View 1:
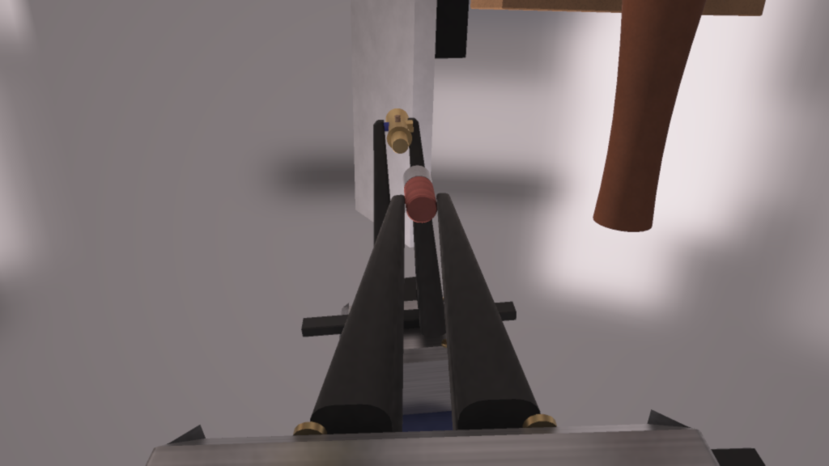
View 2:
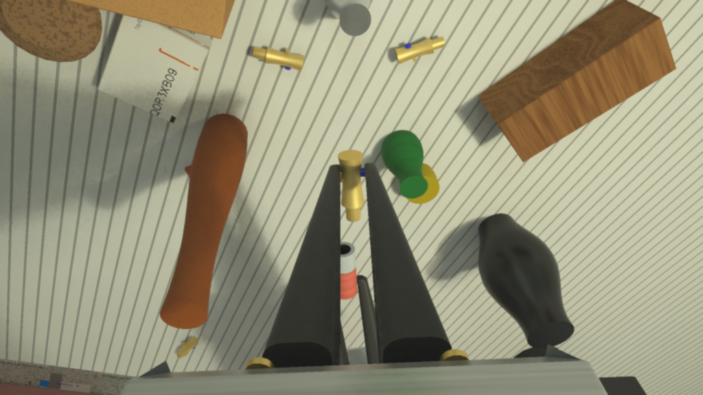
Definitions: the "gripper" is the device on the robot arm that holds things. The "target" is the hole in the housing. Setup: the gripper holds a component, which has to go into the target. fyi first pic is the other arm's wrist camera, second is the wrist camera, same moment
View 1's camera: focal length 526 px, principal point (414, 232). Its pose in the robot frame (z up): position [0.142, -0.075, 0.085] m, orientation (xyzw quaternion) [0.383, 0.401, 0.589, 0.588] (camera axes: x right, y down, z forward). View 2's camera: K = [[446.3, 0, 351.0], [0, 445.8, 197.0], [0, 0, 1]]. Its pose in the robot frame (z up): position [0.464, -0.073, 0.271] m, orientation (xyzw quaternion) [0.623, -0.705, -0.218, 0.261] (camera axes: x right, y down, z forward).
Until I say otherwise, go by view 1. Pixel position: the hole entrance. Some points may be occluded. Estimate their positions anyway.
(416, 178)

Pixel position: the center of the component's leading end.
(400, 146)

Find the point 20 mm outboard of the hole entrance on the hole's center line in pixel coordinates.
(413, 157)

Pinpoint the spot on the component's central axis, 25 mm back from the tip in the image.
(397, 123)

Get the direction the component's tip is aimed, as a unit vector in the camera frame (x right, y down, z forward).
[0.07, 0.52, -0.85]

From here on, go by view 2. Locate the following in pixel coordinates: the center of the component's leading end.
(353, 218)

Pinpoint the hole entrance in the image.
(342, 249)

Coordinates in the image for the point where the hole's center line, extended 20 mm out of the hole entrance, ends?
(339, 209)

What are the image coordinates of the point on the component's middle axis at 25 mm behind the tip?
(350, 165)

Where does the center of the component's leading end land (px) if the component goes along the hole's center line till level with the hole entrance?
(354, 235)

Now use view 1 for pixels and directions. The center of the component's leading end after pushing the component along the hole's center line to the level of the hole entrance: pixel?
(401, 155)

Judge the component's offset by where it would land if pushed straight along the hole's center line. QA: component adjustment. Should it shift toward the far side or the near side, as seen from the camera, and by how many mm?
Far side, 9.8 mm

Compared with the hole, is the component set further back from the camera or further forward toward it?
Further forward

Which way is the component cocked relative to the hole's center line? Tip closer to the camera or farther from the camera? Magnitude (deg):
0°

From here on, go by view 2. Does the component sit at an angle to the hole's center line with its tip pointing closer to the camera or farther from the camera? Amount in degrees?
0°

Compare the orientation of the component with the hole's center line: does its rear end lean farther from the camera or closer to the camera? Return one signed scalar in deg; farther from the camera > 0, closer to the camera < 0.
0
